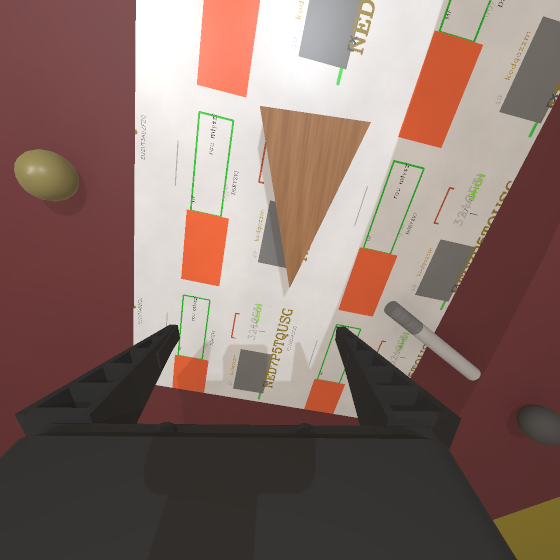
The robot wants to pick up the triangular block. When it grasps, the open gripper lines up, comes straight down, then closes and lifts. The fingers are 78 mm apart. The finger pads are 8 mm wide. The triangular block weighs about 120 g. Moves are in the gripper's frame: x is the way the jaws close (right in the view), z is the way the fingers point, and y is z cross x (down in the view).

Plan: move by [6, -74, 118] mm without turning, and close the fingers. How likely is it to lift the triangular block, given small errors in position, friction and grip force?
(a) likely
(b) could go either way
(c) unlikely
c

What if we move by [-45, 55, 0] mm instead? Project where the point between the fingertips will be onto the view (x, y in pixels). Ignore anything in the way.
[181, 412]

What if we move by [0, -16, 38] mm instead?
[262, 275]

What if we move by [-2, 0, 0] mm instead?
[253, 332]

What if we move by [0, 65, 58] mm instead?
[264, 360]

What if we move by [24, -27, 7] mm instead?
[306, 278]

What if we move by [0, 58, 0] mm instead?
[259, 417]

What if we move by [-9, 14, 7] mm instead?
[241, 347]

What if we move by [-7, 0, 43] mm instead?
[252, 295]
